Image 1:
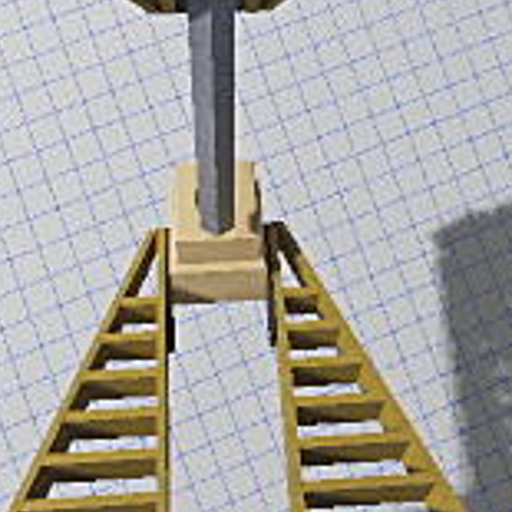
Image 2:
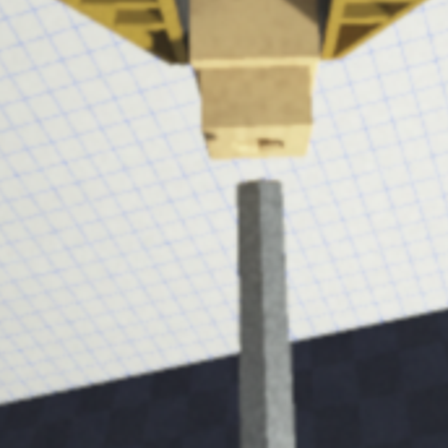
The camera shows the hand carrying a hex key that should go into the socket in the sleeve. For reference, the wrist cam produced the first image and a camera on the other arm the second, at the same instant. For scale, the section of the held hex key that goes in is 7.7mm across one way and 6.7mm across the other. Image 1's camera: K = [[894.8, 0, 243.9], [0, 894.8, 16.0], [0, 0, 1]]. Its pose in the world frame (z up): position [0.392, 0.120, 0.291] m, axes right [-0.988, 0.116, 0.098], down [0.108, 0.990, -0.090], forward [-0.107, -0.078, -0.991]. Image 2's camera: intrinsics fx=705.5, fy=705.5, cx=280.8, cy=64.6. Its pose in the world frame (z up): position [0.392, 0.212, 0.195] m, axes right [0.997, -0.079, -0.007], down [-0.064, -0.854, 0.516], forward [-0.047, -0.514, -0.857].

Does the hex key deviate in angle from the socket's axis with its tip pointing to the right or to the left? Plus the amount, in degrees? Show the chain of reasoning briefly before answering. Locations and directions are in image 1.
Tip at (217, 220)
50 mm back along its center line: (212, 53)
If it were straight, that would be at (212, 53)
The difference has a component of 0.0 px to the left
At about 6.61 px/mm, that's 0.0 / 6.61 = 0.0 mm
Its tail end leans asin(0.0 / 50) = 0° that way
=> 0 degrees
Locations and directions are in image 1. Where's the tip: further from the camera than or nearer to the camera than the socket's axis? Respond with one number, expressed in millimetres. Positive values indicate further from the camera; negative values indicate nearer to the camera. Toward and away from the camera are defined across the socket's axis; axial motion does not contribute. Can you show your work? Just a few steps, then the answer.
Image 1: tip at (217, 220), socket at (215, 198)
Image 2: tip at (259, 183), socket at (258, 145)
Let g be the gap along the axis, d the offset away from image 1's camera, and s the offset to the right in image 1
s ≈ 0.2 mm
In image 1 it looks -4.2 mm out along the axis: 0.51 g + 0.86 d = -4.2
In image 2 it looks 5.5 mm out along the axis: 0.97 g + 0.26 d = 5.5
Solving: g = 8.3 mm, d = -9.8 mm
=> -9.8
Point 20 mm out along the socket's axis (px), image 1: (214, 143)
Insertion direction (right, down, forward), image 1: [-0.01, 0.67, 0.74]
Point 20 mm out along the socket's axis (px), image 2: (262, 272)
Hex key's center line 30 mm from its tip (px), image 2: (266, 411)
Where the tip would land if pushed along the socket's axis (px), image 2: (257, 128)
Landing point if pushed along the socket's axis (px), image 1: (217, 241)
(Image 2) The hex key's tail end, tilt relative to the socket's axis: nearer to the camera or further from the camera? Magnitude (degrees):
0 degrees
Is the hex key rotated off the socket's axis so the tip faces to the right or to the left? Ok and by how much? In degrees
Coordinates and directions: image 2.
0 degrees
